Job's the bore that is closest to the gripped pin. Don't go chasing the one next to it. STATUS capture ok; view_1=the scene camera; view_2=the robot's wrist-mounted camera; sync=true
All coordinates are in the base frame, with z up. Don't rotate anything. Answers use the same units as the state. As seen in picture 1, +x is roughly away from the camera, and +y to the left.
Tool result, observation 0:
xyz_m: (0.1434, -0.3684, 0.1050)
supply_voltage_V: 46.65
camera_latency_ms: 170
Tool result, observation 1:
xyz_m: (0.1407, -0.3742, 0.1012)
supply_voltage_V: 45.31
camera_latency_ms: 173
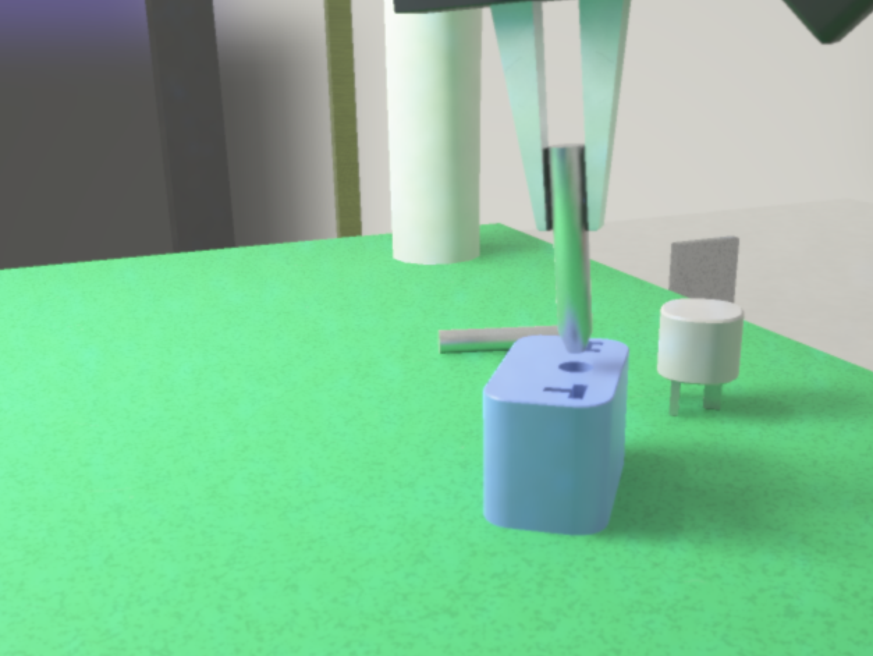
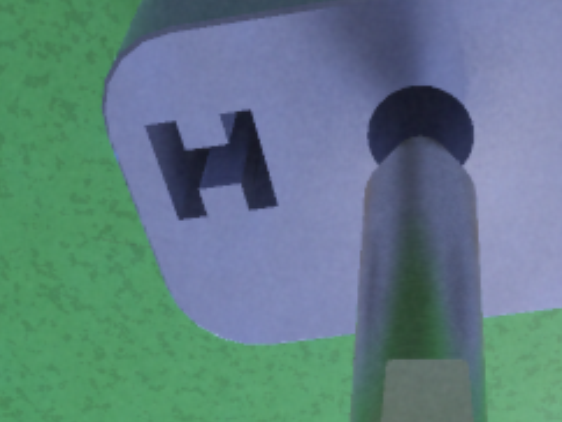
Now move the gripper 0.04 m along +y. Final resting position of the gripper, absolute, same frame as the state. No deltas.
(0.1407, -0.3342, 0.1012)
